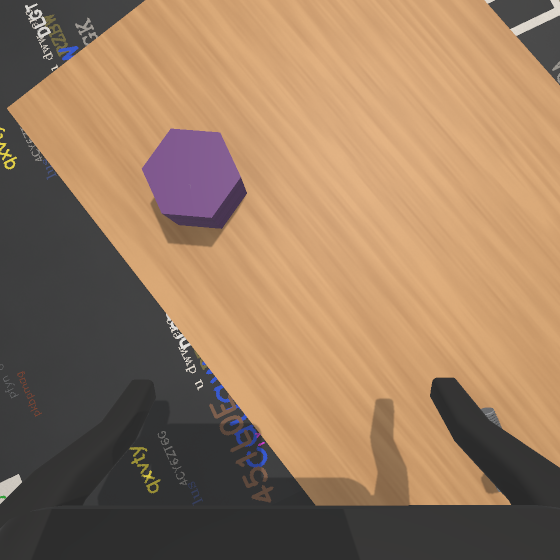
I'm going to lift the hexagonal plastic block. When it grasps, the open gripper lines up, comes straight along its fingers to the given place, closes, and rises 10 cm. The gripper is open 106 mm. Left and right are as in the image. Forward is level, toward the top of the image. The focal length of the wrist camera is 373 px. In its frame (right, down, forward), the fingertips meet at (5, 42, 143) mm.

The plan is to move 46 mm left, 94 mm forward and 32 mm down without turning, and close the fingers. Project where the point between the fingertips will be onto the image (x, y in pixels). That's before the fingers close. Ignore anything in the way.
(195, 176)

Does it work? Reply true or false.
true

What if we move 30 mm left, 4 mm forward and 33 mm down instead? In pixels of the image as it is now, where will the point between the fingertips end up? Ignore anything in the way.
(228, 364)
